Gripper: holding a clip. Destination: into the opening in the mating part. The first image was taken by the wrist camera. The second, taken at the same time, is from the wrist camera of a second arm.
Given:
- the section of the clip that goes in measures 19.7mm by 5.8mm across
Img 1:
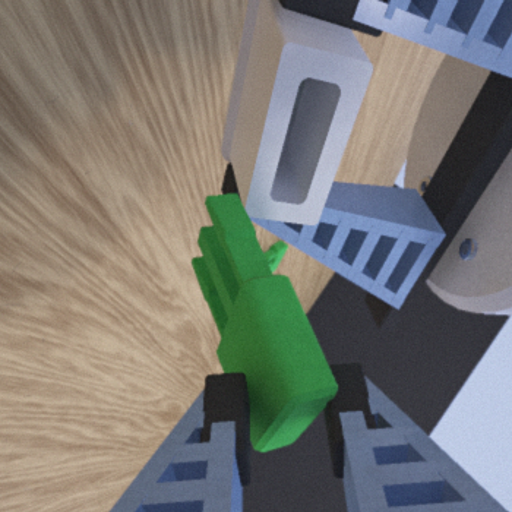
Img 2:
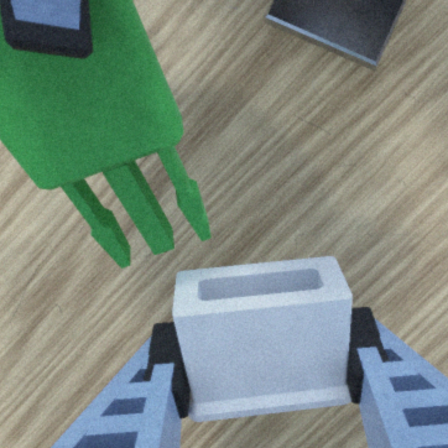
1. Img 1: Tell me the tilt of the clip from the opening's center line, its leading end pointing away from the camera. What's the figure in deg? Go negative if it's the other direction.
-19
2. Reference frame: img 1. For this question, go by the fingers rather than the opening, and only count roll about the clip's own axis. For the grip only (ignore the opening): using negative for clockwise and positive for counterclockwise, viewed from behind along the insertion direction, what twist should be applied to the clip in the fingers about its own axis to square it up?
20°
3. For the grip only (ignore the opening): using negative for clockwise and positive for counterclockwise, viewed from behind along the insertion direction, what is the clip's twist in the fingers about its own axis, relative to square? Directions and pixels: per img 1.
-20°
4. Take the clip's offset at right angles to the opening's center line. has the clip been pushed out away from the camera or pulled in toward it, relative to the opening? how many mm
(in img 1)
pushed out away from the camera, 8 mm
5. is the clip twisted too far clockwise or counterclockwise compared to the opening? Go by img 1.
counterclockwise
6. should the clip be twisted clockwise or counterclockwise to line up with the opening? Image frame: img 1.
clockwise
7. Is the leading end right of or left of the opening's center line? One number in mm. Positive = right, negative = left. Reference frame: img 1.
-19
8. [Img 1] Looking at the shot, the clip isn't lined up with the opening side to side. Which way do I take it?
Right
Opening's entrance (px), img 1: [303, 147]
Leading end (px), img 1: [212, 231]
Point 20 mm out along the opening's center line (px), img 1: [331, 219]
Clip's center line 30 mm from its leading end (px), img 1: [273, 374]
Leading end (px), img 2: [164, 243]
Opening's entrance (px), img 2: [259, 284]
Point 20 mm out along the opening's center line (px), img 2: [249, 159]
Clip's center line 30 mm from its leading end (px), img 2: [63, 72]
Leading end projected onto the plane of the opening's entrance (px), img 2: [168, 257]
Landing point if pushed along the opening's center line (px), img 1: [210, 221]
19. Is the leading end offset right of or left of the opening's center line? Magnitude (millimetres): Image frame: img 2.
Left, 15 mm
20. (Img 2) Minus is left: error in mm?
-15 mm
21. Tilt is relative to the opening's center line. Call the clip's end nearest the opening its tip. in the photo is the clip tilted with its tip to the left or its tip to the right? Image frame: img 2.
right
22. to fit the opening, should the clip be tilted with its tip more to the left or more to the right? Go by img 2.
left
